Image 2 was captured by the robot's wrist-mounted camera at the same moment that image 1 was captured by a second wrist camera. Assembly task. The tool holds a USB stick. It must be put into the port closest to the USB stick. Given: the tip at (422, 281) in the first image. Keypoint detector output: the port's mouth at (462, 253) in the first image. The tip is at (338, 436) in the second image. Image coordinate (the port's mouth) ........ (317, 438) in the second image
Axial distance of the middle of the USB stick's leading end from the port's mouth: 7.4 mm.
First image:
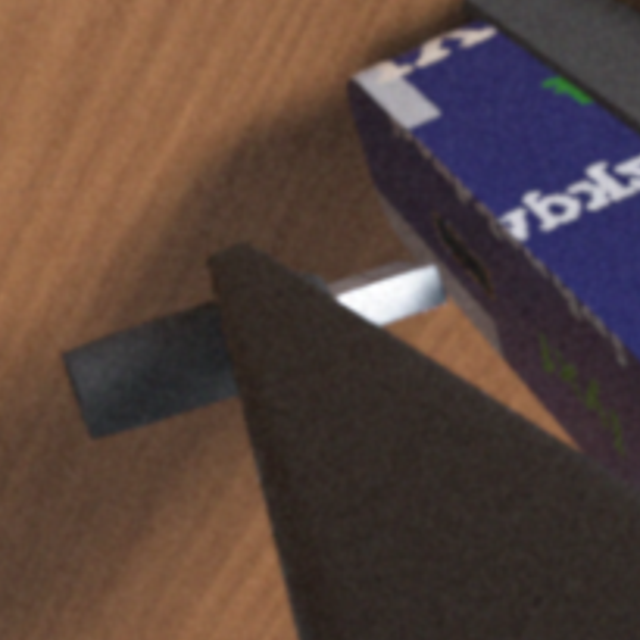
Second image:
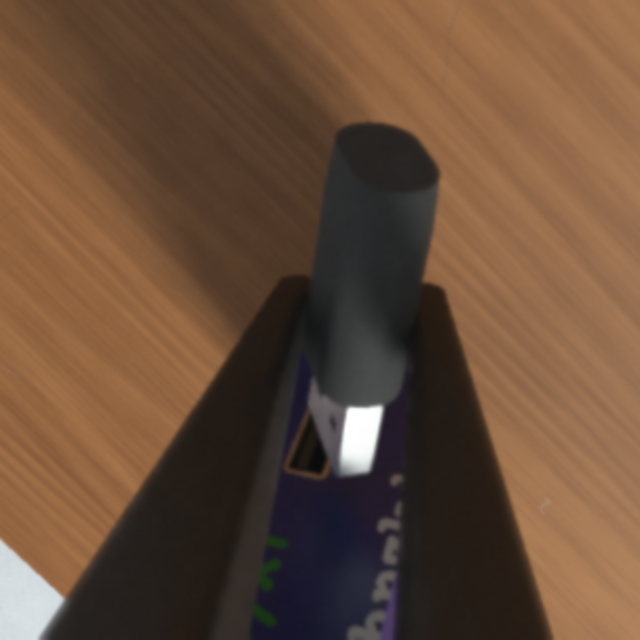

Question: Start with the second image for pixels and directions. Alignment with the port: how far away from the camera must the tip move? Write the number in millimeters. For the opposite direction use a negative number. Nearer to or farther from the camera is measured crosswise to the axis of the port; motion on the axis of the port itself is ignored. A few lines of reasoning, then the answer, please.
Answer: The second image: tip at (338, 436), port at (317, 438)
The first image: tip at (422, 281), port at (462, 253)
Let g be the gap along the axis, d the offset away from the second image's camera, and s the offset to the right in the second image
s ≈ 2.7 mm
In the second image it looks 0.1 mm out along the axis: 0.72 g + 0.7 d - 0.01 s = 0.1
In the first image it looks 5.3 mm out along the axis: 0.97 g + 0.22 d - 0.11 s = 5.3
Solving: g = 7.5 mm, d = -7.5 mm
So: 7.5
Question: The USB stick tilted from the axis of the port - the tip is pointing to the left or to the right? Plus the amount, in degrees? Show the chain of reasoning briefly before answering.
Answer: Tip at (338, 436)
30 mm back along its center line: (371, 244)
If it were straight, that would be at (336, 233)
The difference has a component of 34.1 px to the right
At about 8.86 px/mm, that's 34.1 / 8.86 = 3.8 mm
Its back end leans asin(3.8 / 30) = 7° that way, so its tip points to the left
So: Left, 7°
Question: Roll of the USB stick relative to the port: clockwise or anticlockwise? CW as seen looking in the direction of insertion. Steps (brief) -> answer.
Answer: Across its tip, its midline runs from (321, 439) to (354, 433)
Matched to the port, that would run from (321, 431) to (355, 442)
So it's rolled about 34° anticlockwise
So: Anticlockwise
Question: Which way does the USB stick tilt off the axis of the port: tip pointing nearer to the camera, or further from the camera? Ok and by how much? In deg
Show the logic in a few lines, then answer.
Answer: If it were straight, the USB stick would be seen about 46° from end-on
It's seen about 43° from end-on
Its back end leans 46 - 43 = 3° nearer to the camera, so its tip points further from the camera
So: Further, 3°
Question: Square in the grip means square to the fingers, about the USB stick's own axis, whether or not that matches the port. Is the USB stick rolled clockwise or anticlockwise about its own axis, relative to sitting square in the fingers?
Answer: Anticlockwise
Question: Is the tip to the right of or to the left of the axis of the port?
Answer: Right
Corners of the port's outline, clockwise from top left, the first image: (434, 212), (485, 268), (493, 297), (441, 241)
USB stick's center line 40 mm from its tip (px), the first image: (92, 390)
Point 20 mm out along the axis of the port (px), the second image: (315, 318)
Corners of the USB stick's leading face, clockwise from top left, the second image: (307, 403), (340, 398), (370, 472), (335, 478)
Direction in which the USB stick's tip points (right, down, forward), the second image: [-0.12, 0.89, 0.44]
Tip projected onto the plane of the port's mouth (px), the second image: (338, 481)
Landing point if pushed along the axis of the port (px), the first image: (483, 254)
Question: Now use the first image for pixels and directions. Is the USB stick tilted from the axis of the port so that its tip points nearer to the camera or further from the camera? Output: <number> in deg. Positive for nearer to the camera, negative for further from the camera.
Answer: -7
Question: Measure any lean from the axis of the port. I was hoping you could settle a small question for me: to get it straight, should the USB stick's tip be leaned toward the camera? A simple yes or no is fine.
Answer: Yes
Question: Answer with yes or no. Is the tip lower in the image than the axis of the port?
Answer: Yes
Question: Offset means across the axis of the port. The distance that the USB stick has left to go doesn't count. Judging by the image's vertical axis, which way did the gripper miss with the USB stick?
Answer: Down
